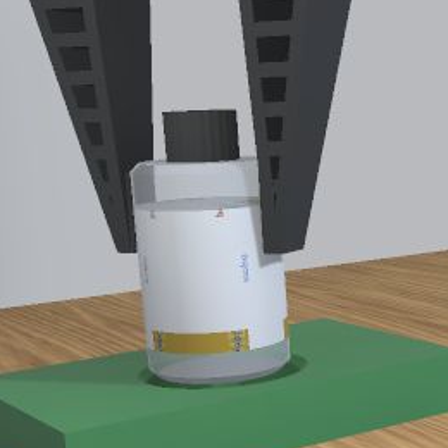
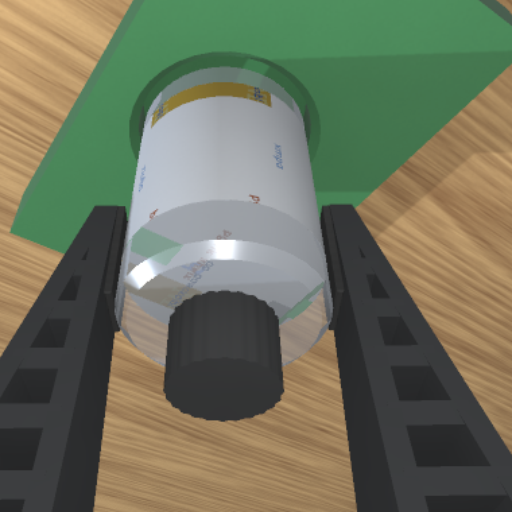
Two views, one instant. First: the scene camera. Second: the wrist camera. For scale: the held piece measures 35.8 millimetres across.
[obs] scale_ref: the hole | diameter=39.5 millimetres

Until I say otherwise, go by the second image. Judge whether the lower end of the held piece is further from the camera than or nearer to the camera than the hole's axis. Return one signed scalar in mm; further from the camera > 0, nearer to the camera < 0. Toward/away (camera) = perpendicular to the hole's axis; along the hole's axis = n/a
-1.6
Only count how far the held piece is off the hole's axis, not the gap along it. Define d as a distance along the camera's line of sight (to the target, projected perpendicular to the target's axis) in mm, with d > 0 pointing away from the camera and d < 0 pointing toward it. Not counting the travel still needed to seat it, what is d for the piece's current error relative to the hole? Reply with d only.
-1.6
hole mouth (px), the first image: (223, 368)
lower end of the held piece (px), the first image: (220, 369)
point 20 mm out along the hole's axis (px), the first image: (217, 292)
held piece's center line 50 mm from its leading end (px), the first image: (204, 173)
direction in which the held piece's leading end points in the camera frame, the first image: [0.03, 0.97, 0.24]
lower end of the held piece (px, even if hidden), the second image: (224, 133)
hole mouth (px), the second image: (225, 138)
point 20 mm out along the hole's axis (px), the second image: (225, 196)
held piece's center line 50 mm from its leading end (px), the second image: (223, 309)
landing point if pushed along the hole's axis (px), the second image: (224, 132)
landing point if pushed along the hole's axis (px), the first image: (220, 369)
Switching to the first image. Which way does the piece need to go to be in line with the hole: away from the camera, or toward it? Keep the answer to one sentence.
It needs to go away from the camera.
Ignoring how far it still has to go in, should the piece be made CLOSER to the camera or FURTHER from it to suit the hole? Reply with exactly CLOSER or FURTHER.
FURTHER
